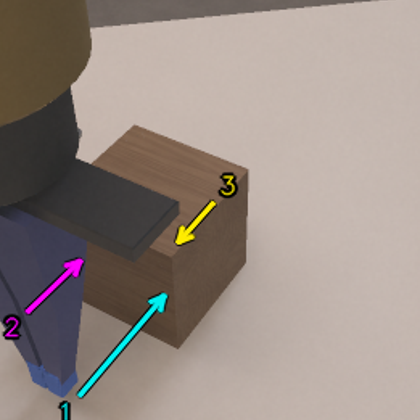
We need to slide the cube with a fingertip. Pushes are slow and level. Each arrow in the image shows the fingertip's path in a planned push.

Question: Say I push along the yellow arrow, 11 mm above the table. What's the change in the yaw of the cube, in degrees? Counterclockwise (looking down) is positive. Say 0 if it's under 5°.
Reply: 0
